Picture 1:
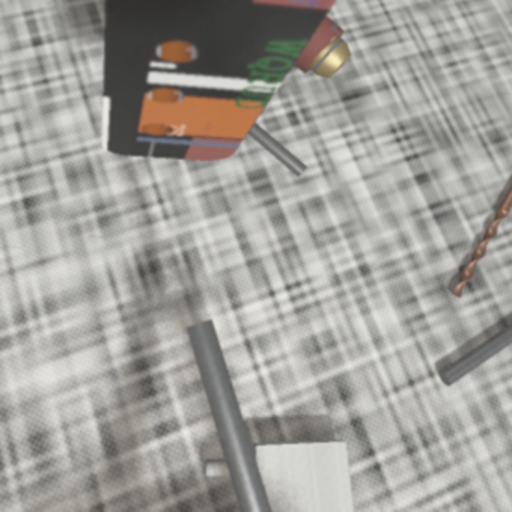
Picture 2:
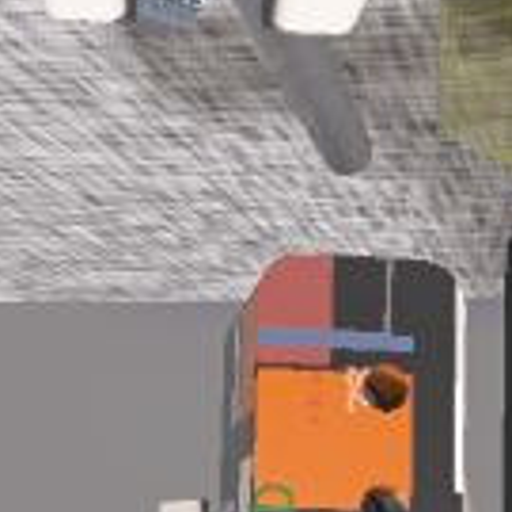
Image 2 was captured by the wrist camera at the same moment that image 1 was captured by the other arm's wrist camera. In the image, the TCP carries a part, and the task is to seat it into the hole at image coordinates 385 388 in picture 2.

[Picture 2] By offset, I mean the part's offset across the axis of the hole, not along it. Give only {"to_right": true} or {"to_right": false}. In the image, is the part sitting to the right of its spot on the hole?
{"to_right": false}
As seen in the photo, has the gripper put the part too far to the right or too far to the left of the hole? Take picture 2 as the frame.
It has put it too far to the left.
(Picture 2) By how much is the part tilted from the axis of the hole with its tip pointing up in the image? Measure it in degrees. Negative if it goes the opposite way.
-1
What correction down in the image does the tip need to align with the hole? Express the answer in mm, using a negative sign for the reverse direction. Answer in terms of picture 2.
17.6
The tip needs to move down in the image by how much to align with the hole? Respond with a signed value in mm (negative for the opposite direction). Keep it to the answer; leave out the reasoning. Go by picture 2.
17.6
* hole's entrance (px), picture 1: (157, 129)
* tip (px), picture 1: (199, 323)
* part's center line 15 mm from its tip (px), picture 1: (227, 416)
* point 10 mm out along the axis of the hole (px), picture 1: (154, 192)
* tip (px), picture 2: (346, 151)
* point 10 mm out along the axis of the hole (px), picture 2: (406, 375)
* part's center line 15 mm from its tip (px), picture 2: (319, 96)
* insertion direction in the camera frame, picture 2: [-0.07, 0.13, 0.99]
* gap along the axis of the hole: 27.3 mm
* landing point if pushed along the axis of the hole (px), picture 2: (299, 223)
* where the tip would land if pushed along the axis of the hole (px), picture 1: (201, 166)
